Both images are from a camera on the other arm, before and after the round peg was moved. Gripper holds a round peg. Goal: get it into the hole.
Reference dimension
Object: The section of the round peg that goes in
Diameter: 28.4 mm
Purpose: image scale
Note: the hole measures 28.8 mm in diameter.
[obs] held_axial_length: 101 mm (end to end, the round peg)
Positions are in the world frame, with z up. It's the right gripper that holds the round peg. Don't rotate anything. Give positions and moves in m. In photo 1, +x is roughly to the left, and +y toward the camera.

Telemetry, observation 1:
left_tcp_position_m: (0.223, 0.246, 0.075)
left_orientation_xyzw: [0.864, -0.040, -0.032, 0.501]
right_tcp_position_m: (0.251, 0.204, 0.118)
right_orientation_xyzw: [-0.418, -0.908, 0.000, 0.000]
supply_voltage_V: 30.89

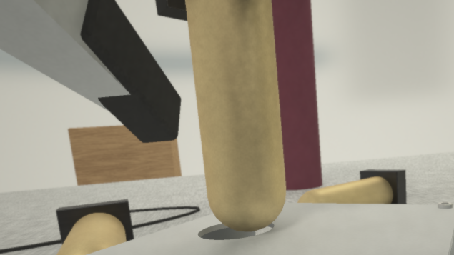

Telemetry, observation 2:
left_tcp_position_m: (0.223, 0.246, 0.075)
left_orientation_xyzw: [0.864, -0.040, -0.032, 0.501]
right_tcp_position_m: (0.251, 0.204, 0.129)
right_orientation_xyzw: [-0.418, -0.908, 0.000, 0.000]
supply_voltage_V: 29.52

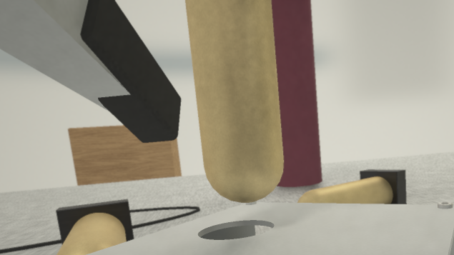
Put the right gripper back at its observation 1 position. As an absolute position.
(0.251, 0.204, 0.118)

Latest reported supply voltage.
29.52 V
